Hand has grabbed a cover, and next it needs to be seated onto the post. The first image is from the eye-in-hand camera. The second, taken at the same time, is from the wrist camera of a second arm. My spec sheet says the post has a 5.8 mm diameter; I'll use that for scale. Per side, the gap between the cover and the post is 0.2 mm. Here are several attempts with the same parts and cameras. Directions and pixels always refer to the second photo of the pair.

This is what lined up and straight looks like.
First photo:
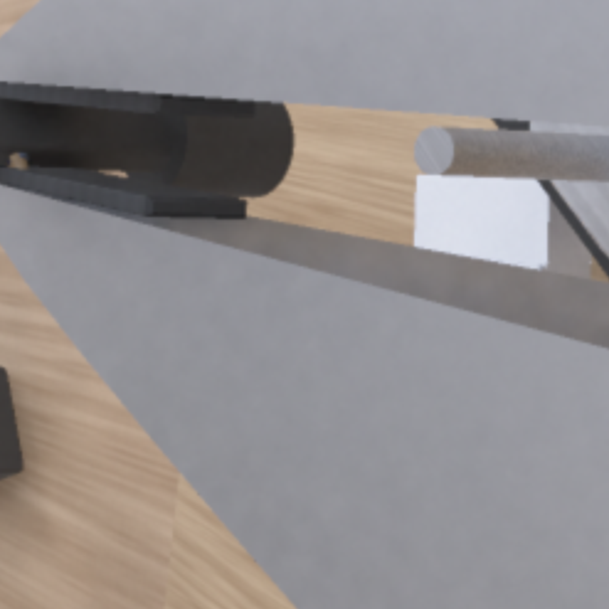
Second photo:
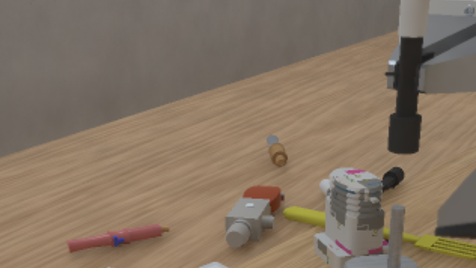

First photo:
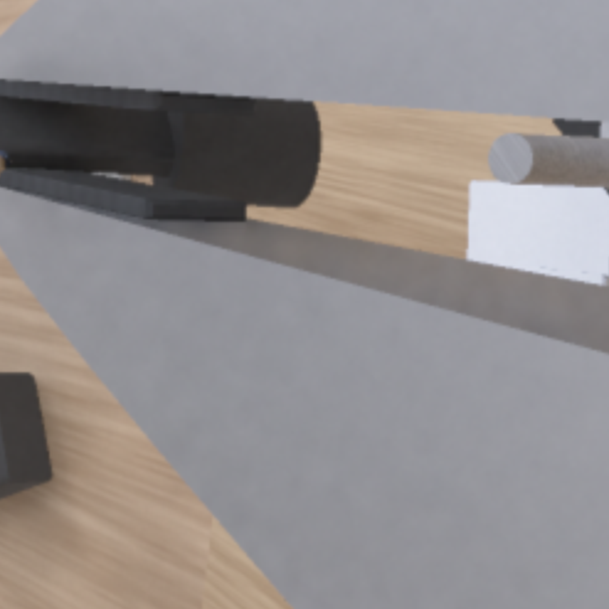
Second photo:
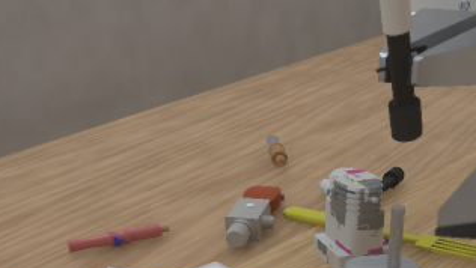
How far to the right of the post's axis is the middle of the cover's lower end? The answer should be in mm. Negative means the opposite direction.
1
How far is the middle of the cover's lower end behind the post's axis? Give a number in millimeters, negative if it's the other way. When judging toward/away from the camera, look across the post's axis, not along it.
2
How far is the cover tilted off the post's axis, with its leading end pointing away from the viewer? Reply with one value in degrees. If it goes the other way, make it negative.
17

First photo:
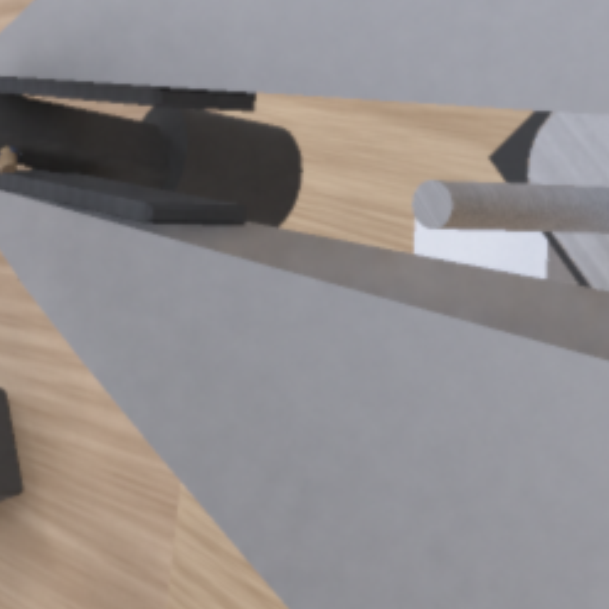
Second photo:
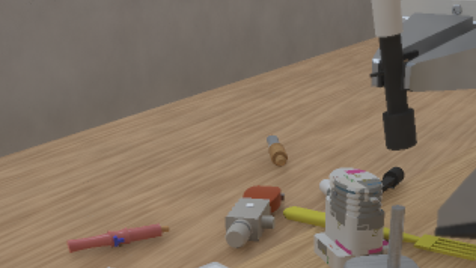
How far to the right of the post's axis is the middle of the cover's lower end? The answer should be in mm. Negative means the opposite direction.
-1
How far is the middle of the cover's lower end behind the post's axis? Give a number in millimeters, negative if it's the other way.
4
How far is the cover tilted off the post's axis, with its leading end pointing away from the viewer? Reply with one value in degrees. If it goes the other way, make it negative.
2

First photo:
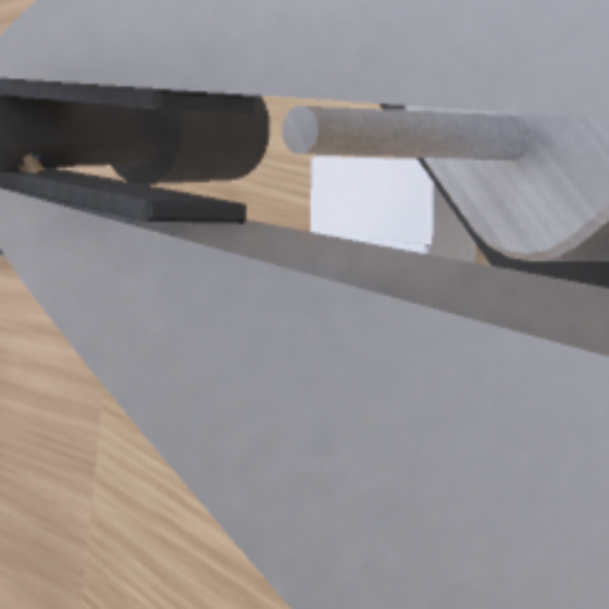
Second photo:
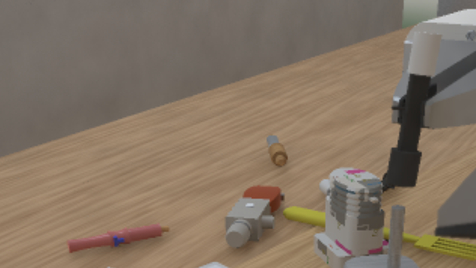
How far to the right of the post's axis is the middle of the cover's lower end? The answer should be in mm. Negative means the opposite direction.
0
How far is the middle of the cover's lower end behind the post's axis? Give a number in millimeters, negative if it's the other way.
0
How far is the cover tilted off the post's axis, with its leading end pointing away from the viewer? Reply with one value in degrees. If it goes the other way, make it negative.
-7

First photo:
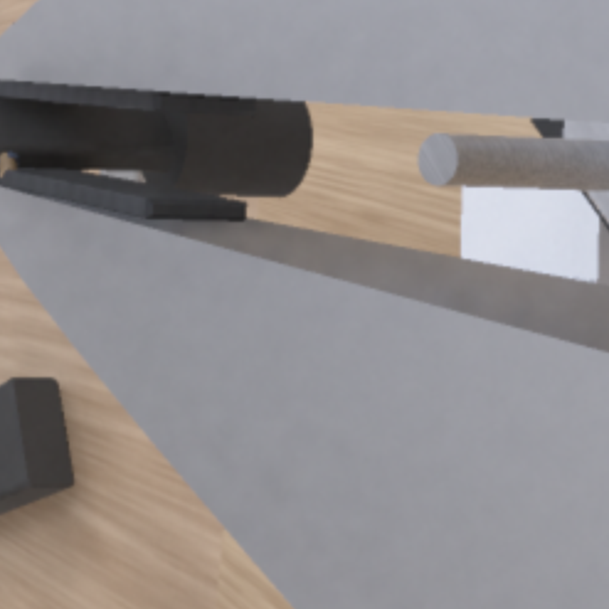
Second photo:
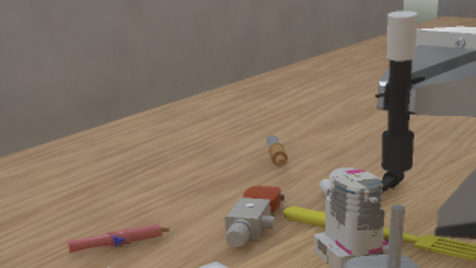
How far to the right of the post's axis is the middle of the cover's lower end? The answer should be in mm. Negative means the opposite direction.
-2
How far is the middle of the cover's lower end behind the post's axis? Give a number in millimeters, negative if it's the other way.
-1
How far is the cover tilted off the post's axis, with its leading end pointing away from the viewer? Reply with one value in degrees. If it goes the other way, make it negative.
6

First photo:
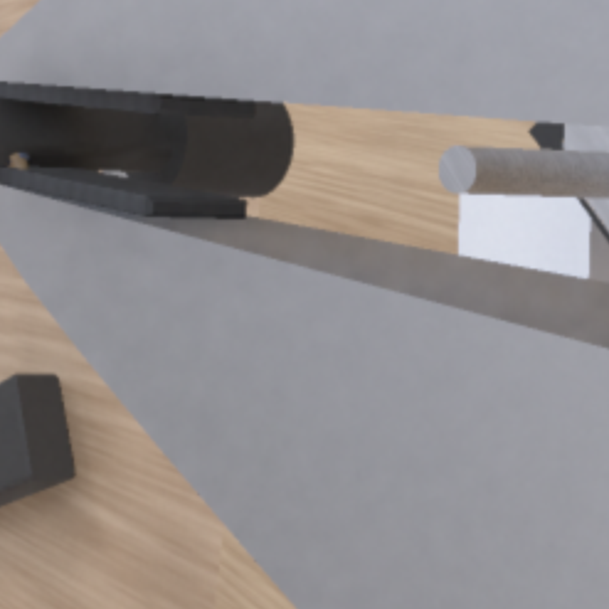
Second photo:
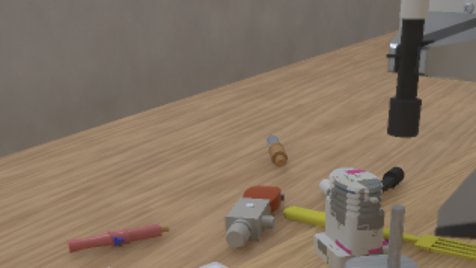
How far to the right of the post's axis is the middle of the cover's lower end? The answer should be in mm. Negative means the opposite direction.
-1
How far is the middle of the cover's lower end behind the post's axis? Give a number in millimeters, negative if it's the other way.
4
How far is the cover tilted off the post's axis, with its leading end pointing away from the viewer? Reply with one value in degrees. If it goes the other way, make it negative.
-3
